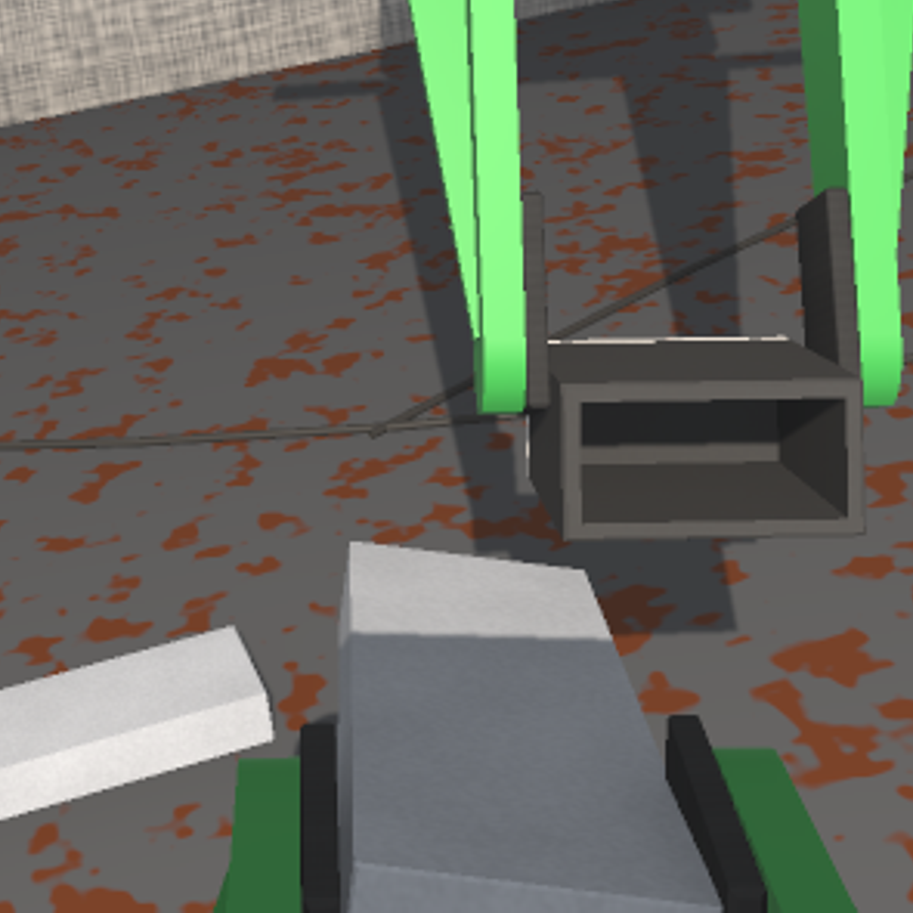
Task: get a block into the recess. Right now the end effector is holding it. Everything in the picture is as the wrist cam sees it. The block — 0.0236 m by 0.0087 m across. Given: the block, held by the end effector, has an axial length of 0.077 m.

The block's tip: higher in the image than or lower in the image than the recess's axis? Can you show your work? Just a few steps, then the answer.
Tip at [461, 597], recess at [714, 460]
Gap along the axis ≈ 1.3 mm
Pushed straight in, it lands at [460, 594]
Its miss has a component of 133.0 px down in the image
Scale that way ≈ 9.96 px/mm
Offset = 133.0 / 9.96 = 13.4 mm
Answer: Lower

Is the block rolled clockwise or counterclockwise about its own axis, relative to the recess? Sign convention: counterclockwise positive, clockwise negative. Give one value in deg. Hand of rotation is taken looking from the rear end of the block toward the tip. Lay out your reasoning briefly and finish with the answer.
Across its tip, its midline runs from [344, 583] to [578, 612]
Matched to the recess, that would run from [343, 599] to [579, 596]
So it's rolled about 8° clockwise
Answer: -8

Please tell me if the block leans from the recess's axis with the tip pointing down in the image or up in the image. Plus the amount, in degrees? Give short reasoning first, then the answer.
Tip at [461, 597]
50 mm back along its center line: [498, 791]
If it were straight, that would be at [507, 760]
The difference has a component of 30.7 px down in the image
At about 13.25 px/mm, that's 30.7 / 13.25 = 2.3 mm
Its rear end leans asin(2.3 / 50) = 3° that way, so its tip points up in the image
Answer: 3 deg up

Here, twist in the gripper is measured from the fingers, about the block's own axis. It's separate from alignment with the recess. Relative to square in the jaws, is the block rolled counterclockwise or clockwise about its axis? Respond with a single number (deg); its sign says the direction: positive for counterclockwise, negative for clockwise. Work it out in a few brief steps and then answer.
Across its tip, its midline runs from [344, 583] to [578, 612]
Square in the fingers, that would run from [343, 599] to [579, 596]
So it's rolled about 8° clockwise
Answer: -8

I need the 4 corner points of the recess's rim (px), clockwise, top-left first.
[579, 402], [846, 397], [848, 519], [581, 523]

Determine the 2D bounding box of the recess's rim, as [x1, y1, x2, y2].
[579, 397, 848, 523]

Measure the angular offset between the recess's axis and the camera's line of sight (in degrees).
15

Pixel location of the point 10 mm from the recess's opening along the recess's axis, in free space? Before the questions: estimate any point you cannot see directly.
[734, 479]

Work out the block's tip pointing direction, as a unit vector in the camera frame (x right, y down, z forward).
[-0.01, -0.02, 1.00]

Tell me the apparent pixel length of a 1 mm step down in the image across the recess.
9.9

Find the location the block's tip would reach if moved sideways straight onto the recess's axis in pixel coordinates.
[716, 463]
